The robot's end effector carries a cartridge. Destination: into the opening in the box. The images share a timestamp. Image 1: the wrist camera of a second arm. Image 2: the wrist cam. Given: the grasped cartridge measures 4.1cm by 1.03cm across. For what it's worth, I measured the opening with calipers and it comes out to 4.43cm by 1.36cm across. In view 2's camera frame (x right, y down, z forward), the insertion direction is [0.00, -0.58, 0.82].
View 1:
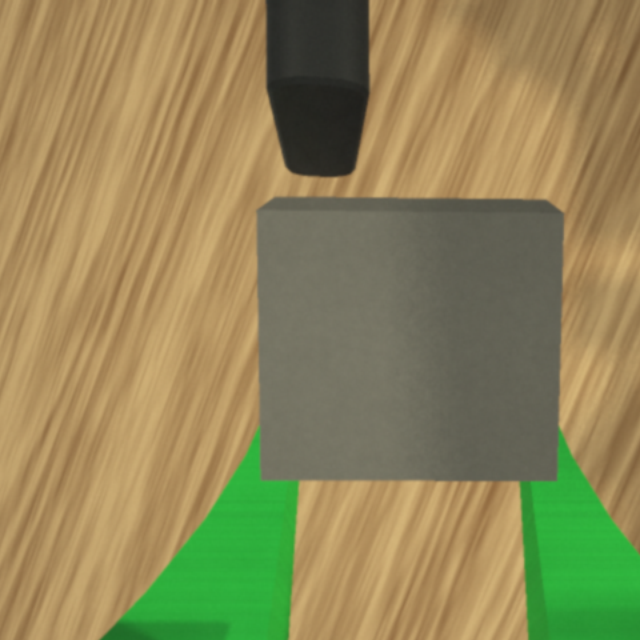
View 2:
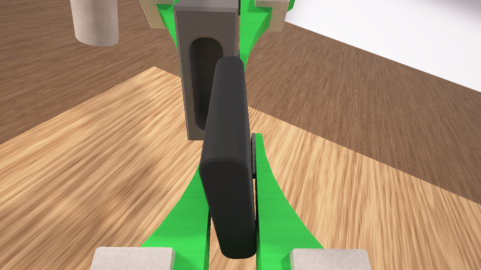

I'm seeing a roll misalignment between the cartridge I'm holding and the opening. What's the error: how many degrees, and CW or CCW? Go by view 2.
7° CCW
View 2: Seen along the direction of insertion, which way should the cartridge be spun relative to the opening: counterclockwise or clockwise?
It should be spun clockwise.
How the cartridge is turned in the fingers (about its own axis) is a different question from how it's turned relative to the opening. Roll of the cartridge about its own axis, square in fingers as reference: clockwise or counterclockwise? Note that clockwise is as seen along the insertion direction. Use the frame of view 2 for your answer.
Counterclockwise
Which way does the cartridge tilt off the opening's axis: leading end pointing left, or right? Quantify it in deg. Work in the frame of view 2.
Left, 1°
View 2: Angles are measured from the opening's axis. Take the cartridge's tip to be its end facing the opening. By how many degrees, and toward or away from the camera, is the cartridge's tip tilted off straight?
3 degrees, toward the camera.
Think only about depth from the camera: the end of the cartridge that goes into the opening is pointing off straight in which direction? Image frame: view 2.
Toward the camera
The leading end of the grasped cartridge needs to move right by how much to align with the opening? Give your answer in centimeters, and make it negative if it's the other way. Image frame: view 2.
-1.19
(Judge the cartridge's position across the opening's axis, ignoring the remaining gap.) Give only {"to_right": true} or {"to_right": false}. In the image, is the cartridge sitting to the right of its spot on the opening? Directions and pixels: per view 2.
{"to_right": true}
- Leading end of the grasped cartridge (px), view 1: (319, 141)
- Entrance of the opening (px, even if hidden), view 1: (415, 232)
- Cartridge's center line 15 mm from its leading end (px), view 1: (319, 18)
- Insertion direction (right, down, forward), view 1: [-0.01, 1.00, 0.09]
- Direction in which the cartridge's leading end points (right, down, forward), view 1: [0.00, 1.00, 0.04]
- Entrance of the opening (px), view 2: (207, 90)
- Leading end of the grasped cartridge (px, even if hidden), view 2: (234, 104)
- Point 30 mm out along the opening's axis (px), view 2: (199, 128)
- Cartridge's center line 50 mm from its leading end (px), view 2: (232, 209)
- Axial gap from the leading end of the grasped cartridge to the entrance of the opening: 1.11 cm
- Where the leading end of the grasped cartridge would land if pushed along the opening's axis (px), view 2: (235, 92)
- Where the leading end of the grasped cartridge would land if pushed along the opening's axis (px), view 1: (320, 232)
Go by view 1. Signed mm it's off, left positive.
11.9 mm
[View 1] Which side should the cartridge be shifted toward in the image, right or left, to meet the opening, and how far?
Right, 11.9 mm
